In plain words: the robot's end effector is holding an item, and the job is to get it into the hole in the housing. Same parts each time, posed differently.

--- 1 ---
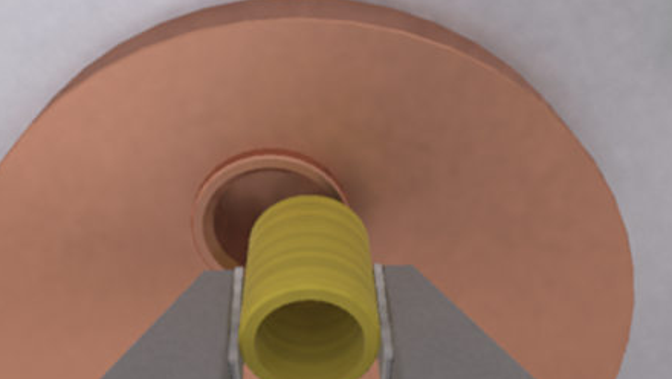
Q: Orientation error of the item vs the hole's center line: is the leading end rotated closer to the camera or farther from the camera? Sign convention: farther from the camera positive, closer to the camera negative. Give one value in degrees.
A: -2
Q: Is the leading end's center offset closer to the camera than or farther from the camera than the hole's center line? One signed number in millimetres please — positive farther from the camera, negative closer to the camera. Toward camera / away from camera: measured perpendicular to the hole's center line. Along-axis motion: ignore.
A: 2
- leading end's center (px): (309, 246)
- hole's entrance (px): (271, 228)
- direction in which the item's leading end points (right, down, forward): [-0.01, -0.44, 0.90]

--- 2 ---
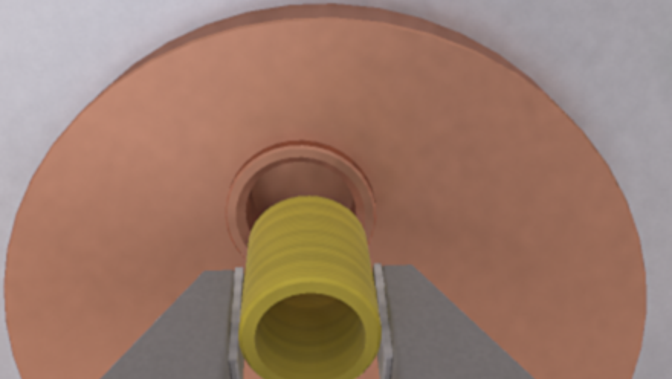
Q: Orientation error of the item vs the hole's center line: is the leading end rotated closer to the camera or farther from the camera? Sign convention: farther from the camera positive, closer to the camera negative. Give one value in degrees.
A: -3
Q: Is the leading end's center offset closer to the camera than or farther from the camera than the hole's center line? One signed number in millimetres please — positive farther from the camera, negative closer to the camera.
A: 1
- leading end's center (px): (307, 248)
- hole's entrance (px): (300, 217)
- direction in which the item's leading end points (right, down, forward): [-0.02, -0.40, 0.92]

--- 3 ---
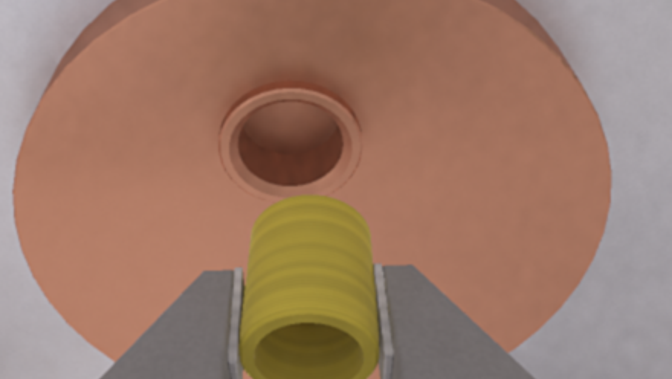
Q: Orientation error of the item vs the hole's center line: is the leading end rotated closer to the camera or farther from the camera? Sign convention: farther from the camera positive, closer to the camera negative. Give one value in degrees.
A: 0
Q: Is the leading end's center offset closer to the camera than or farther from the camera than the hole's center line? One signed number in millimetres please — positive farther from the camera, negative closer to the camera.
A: 2
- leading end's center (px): (310, 240)
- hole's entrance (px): (290, 150)
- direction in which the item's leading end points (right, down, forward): [0.01, -0.60, 0.80]

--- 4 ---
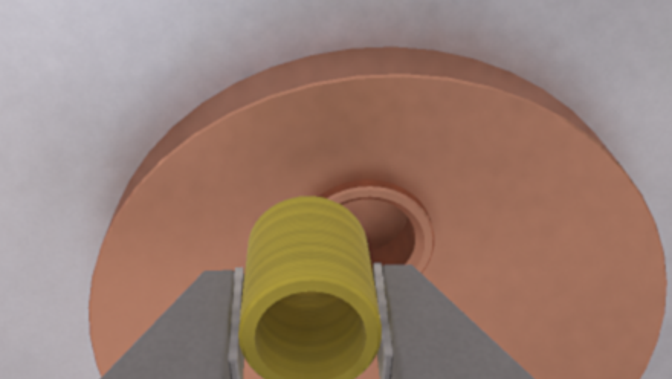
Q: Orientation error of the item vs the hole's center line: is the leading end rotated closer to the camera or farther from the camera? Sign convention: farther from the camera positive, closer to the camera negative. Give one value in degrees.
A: 5
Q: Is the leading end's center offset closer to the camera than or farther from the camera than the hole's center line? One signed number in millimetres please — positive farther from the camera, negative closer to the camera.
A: -13
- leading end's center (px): (307, 249)
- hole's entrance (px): (366, 246)
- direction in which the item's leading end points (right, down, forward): [-0.02, -0.39, 0.92]
